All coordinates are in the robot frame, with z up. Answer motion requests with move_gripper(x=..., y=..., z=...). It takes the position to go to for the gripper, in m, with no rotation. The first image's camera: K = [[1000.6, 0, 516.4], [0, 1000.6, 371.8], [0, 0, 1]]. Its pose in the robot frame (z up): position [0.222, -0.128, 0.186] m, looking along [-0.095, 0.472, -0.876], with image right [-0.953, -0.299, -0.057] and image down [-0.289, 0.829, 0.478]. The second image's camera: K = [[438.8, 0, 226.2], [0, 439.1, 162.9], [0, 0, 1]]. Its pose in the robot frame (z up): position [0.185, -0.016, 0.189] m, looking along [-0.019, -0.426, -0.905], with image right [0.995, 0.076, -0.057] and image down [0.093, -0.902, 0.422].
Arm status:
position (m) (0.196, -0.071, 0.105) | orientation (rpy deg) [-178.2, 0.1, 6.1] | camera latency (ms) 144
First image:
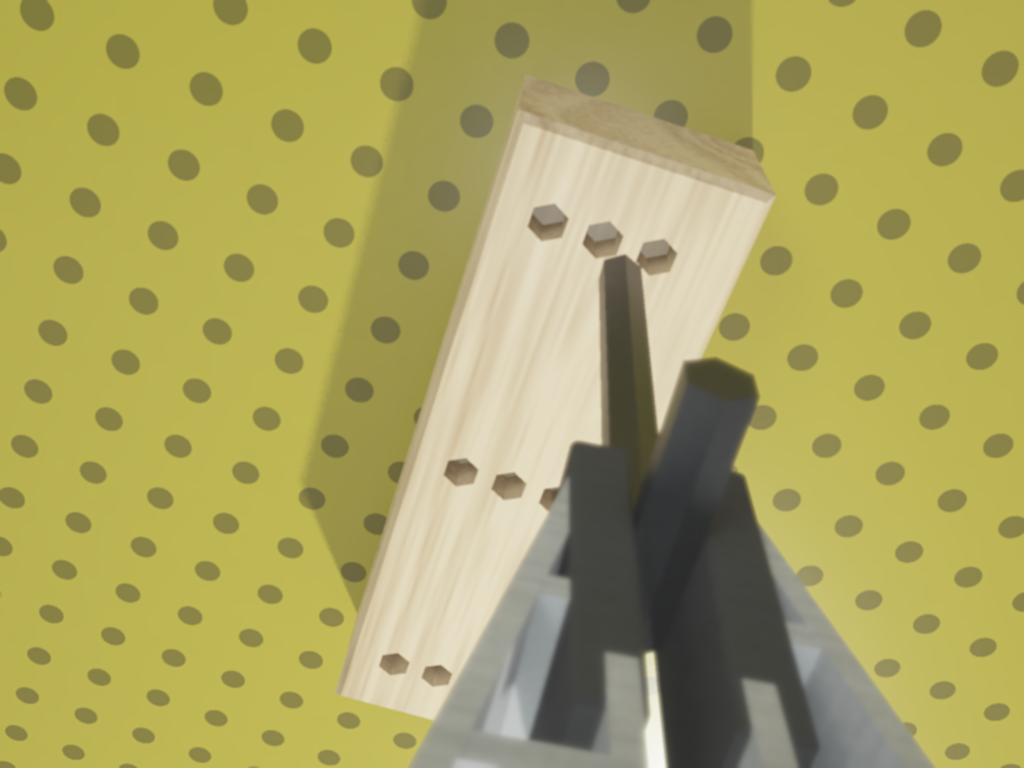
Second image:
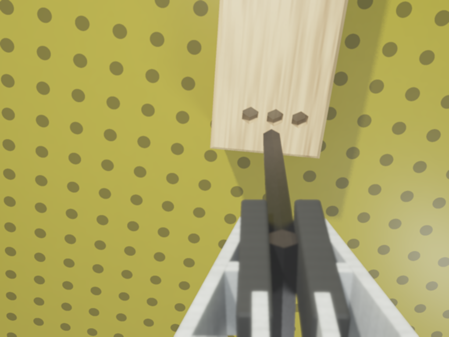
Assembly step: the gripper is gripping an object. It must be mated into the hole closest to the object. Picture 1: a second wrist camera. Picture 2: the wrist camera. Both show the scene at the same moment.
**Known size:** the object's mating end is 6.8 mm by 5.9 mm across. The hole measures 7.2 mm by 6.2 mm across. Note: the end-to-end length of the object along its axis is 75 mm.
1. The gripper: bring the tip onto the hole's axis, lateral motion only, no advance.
move_gripper(x=0.198, y=-0.069, z=0.105)
